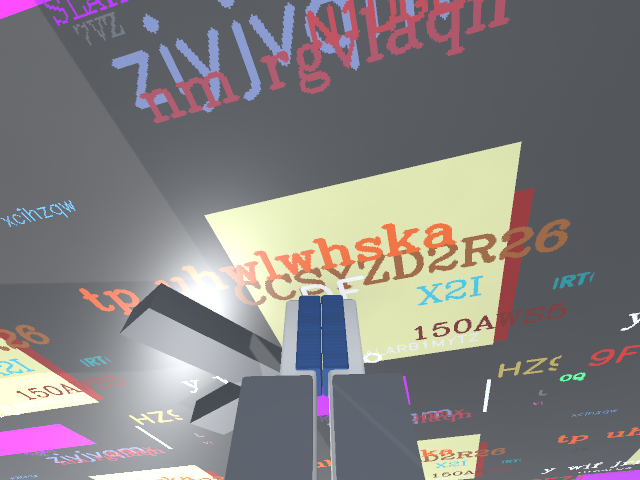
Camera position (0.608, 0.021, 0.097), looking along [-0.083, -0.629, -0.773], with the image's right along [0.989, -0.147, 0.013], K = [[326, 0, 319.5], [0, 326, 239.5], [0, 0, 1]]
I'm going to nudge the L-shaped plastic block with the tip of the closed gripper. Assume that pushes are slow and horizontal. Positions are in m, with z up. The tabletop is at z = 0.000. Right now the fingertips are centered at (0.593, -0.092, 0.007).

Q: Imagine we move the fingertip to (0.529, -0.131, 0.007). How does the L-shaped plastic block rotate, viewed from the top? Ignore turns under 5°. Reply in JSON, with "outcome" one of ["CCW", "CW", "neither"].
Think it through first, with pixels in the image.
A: The push goes from (321, 310) to (210, 370).
In the image, it goes mostly left.
The center of mass is at (234, 374).
The push's line passes above the center of mass.
Pushing left, above the center of mass, turns it counterclockwise.
Answer: {"outcome": "CCW"}

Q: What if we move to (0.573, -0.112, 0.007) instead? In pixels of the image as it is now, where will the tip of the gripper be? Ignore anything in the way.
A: (286, 342)
